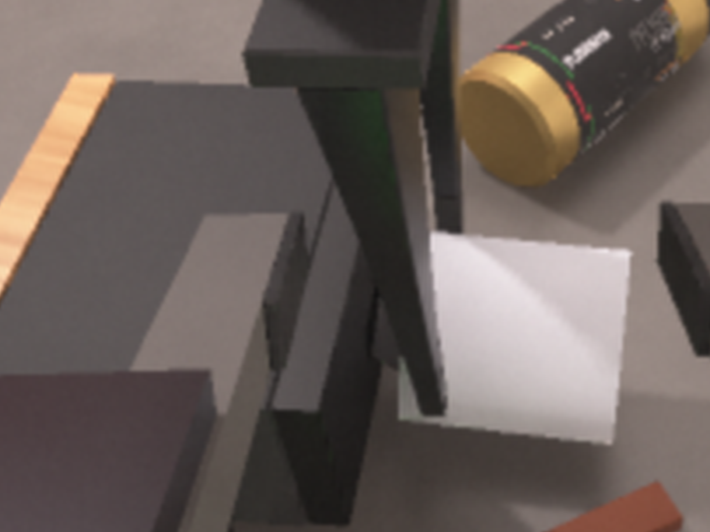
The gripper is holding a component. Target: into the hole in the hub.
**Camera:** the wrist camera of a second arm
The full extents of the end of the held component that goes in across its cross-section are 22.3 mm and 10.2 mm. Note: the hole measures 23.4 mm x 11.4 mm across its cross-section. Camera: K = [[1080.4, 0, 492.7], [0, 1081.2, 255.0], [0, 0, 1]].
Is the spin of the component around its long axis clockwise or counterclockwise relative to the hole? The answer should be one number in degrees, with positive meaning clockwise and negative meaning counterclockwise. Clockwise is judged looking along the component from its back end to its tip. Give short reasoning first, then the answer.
Across its tip, its midline runs from (375, 356) to (385, 284)
Matched to the hole, that would run from (372, 349) to (387, 292)
So it's rolled about 29° counterclockwise
Answer: -29
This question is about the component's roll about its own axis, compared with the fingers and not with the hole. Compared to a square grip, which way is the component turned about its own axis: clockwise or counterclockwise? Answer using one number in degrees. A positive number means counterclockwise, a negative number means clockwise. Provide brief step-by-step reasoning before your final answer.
Across its tip, its midline runs from (375, 356) to (385, 284)
Square in the fingers, that would run from (372, 349) to (387, 292)
So it's rolled about 30° counterclockwise
Answer: 30
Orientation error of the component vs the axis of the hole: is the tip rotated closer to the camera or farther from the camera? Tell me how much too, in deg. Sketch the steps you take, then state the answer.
If it were straight, the component would be seen about 79° from end-on
It's seen about 78° from end-on
Its back end leans 79 - 78 = 1° closer to the camera, so its tip points farther from the camera
Answer: farther, 1 degree
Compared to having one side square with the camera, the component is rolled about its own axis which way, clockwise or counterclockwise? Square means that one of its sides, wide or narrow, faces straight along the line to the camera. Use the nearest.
clockwise
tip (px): (380, 320)
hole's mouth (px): (376, 311)
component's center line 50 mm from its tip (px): (593, 343)
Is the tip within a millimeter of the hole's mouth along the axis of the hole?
yes
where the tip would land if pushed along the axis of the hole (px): (377, 320)
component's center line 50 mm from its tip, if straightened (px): (594, 332)
